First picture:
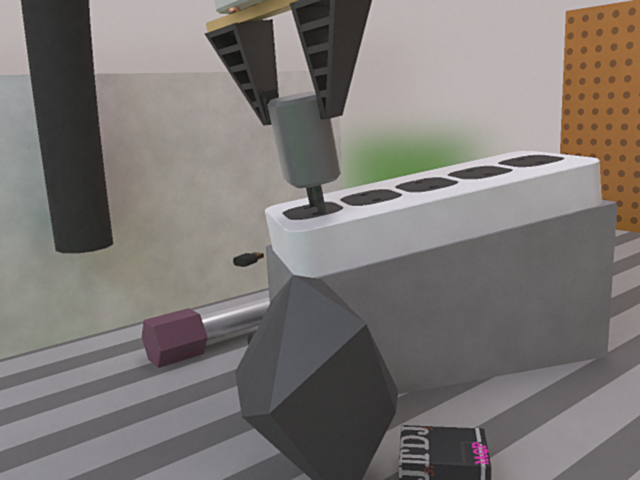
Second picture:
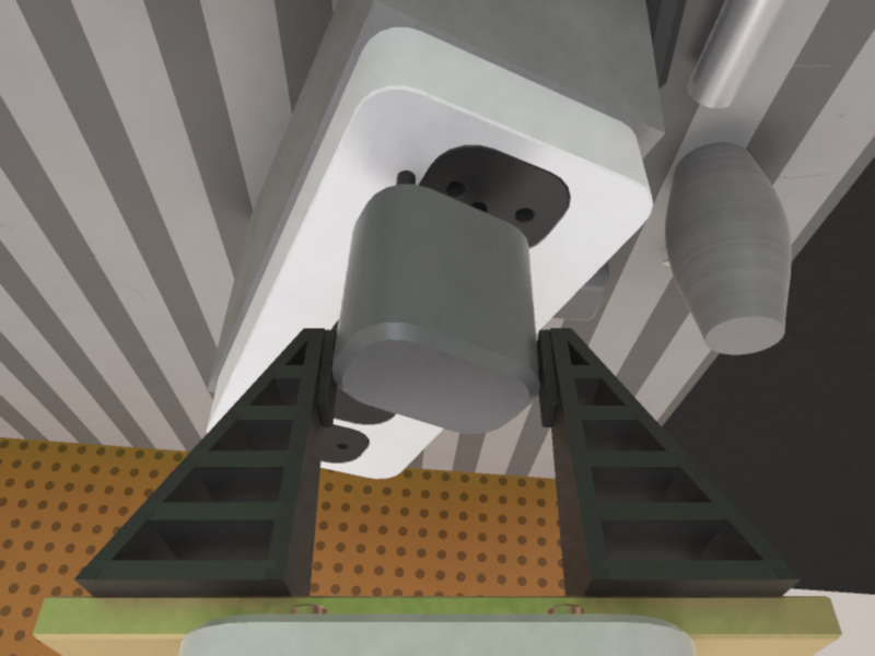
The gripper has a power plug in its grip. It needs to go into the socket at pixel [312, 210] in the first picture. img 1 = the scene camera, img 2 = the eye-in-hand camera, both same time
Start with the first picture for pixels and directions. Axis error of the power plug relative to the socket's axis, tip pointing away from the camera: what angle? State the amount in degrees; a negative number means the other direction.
3
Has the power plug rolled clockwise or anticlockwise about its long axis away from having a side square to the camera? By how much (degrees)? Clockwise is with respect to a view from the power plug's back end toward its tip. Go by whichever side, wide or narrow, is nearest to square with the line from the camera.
11° anticlockwise
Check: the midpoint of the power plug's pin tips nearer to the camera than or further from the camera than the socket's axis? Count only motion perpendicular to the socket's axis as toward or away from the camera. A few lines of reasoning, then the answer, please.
The first picture: tip at (318, 210), socket at (312, 210)
The second picture: tip at (442, 192), socket at (491, 203)
Let g be the gap along the axis, d the offset away from the first picture's camera, and s the offset to the right in the first picture
s ≈ 3.0 mm
In the first picture it looks -0.4 mm out along the axis: 0.98 g + 0.21 d = -0.4
In the second picture it looks -11.0 mm across the axis (right is positive): 0.71 d - 0.7 s = -11.0
Solving: g = 2.3 mm, d = -12.5 mm
Answer: Nearer
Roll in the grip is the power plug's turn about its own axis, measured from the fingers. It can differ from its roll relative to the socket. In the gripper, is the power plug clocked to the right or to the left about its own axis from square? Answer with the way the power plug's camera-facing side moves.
Left
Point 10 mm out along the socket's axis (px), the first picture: (308, 191)
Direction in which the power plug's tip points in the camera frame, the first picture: [0.19, 0.94, 0.30]
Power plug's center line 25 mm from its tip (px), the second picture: (440, 267)
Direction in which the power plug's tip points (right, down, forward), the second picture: [0.03, -0.76, 0.65]
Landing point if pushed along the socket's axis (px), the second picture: (442, 185)
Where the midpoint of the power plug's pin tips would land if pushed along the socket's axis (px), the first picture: (318, 214)
